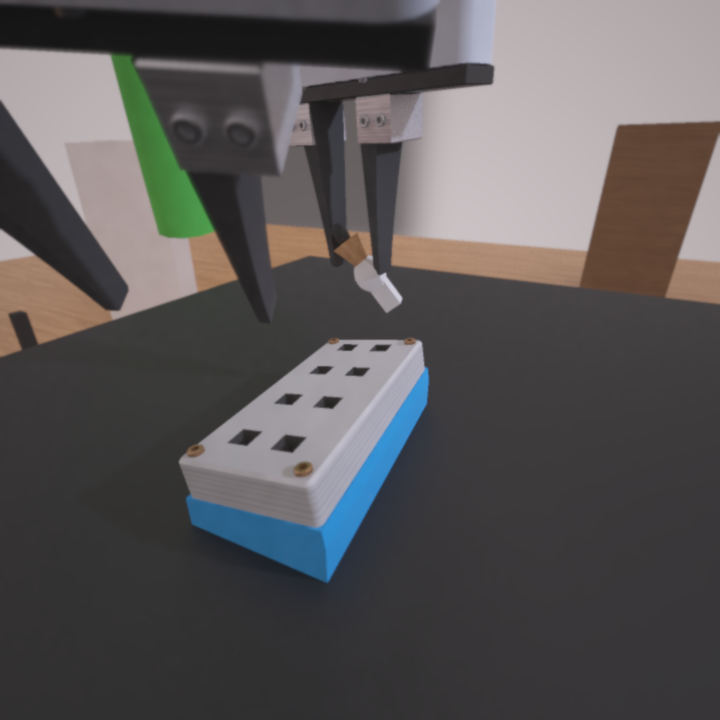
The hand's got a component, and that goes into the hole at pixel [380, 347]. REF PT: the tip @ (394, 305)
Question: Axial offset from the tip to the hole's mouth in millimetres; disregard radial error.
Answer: 20 mm
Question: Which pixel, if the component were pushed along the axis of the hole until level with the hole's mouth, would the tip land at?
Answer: (398, 339)
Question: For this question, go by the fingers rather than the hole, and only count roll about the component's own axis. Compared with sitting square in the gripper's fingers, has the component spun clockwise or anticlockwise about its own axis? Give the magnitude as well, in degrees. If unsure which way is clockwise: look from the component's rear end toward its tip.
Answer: 34.6° anticlockwise
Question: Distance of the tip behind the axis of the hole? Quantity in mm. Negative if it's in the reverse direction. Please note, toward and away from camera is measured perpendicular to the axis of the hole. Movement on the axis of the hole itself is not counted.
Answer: +9
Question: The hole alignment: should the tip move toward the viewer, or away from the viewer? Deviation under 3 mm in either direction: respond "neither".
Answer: Toward
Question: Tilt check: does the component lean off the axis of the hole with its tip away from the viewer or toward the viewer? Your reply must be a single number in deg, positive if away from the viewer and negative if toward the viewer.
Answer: -3.8
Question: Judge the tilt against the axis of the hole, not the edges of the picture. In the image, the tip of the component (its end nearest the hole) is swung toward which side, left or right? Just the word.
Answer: right
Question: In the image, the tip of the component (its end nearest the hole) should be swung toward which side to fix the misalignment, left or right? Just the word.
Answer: left
